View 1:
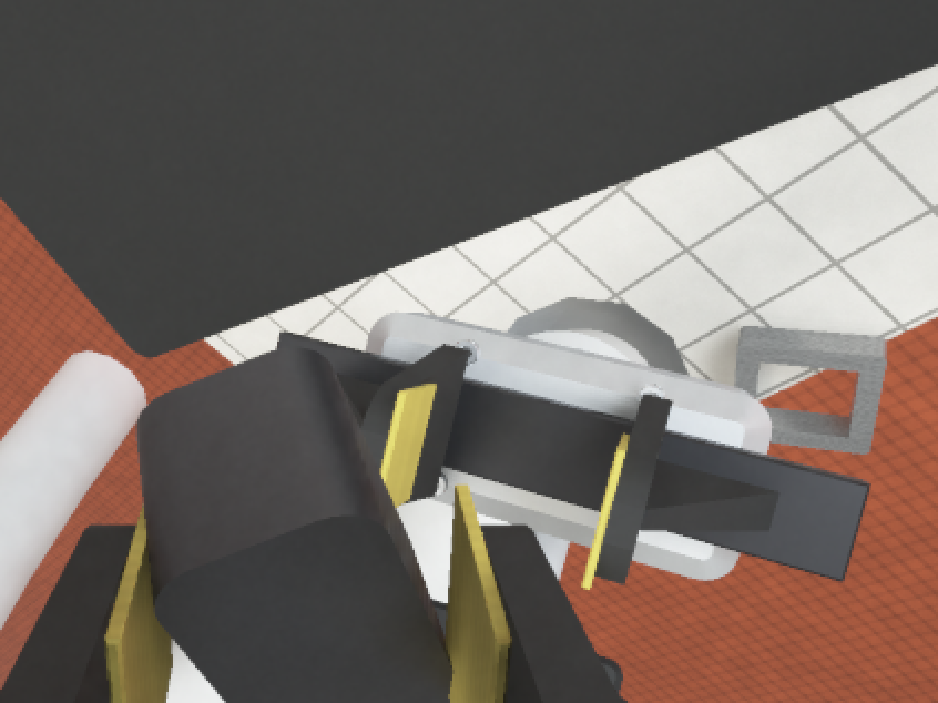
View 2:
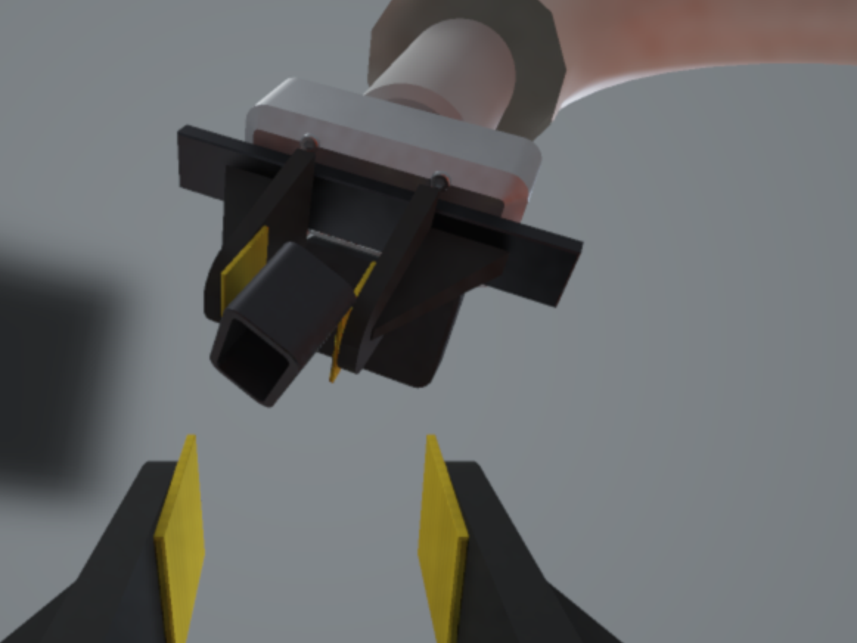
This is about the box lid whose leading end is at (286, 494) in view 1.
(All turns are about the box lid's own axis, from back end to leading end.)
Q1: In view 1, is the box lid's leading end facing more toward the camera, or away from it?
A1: Away
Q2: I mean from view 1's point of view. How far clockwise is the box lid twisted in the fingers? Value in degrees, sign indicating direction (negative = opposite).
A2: -19
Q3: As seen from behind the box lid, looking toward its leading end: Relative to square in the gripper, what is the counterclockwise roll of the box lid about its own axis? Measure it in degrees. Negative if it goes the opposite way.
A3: 19
